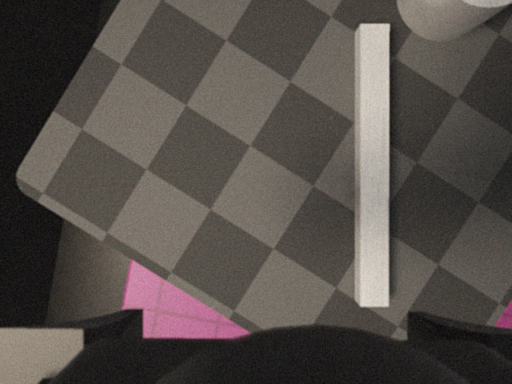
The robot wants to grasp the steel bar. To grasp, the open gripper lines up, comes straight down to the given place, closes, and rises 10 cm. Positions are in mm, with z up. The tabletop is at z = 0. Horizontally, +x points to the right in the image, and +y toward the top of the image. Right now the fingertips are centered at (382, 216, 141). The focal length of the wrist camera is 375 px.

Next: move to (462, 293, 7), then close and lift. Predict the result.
It's held firmly, and lifts cleanly.

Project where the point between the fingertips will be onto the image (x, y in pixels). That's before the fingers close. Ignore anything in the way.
(370, 154)

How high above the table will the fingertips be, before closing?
7 mm

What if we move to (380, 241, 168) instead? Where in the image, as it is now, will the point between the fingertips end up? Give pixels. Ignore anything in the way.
(272, 283)

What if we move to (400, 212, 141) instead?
(320, 338)
